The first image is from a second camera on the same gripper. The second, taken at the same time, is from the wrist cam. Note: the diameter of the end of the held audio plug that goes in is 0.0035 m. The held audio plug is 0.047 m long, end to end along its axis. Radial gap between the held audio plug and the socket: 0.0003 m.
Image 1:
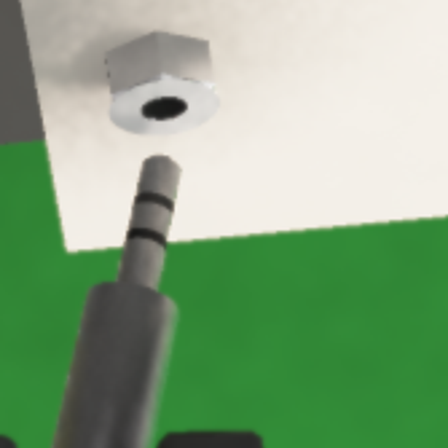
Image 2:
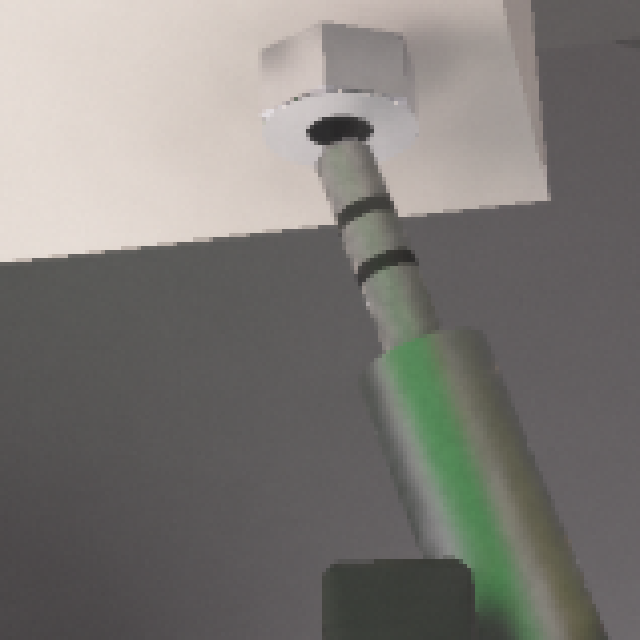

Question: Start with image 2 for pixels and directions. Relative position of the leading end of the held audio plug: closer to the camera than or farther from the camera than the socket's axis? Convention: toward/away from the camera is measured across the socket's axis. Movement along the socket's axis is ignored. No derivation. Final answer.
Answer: Closer
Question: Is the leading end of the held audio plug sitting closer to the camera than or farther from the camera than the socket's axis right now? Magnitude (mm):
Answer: Closer, 4 mm
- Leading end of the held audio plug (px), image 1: [162, 162]
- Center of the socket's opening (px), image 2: [340, 130]
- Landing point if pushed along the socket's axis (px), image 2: [338, 101]
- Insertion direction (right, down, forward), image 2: [-0.02, -0.85, 0.53]
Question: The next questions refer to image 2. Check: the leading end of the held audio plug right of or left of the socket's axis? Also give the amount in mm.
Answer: 0 mm
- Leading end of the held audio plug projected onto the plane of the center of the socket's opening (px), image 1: [158, 129]
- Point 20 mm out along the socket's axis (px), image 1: [193, 325]
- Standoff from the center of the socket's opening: 3 mm
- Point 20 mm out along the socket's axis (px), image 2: [351, 442]
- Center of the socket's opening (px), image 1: [164, 108]
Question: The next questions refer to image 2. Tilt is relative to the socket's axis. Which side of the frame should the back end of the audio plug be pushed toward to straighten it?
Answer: Left
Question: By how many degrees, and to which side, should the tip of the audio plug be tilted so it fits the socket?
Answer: 17° to the right
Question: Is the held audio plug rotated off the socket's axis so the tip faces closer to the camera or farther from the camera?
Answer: Closer
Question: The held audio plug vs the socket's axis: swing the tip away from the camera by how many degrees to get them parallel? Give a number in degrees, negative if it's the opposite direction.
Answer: 2
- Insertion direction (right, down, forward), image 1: [-0.02, -0.85, 0.53]
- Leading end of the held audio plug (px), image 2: [340, 150]
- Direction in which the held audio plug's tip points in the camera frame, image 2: [-0.32, -0.81, 0.49]
